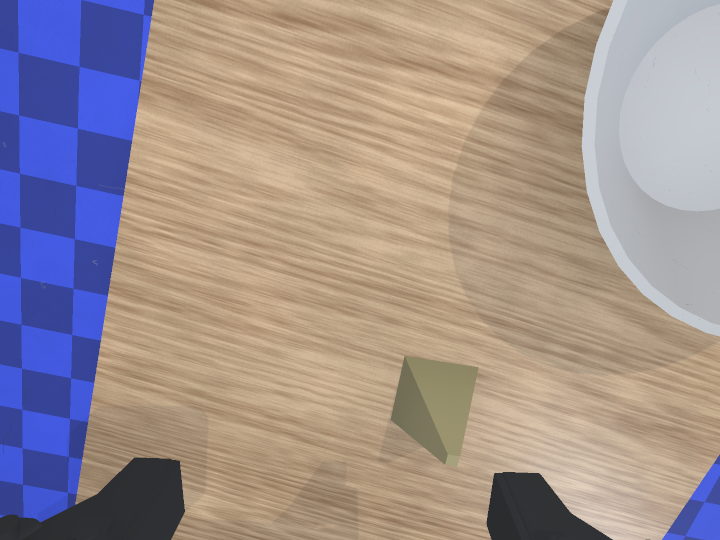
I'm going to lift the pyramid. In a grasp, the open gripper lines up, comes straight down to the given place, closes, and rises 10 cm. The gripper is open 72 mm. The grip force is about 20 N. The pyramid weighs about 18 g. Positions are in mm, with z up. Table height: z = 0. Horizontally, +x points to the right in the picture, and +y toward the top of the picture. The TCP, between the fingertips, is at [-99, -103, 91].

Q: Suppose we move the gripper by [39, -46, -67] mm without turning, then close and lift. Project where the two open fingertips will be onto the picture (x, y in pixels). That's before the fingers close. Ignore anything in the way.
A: [354, 451] and [525, 457]

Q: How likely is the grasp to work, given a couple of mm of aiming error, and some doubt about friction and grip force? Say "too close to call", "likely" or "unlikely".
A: too close to call

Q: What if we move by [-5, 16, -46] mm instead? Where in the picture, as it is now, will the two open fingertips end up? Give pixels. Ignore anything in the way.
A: [222, 338] and [438, 346]

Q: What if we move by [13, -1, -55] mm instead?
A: [284, 368] and [481, 376]

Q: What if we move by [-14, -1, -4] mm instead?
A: [133, 475] and [428, 487]

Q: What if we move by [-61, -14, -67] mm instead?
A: [108, 382] and [287, 389]

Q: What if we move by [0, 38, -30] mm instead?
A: [212, 289] and [469, 299]

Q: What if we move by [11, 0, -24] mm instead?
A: [255, 422] and [503, 432]

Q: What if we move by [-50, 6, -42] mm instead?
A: [85, 369] and [302, 378]
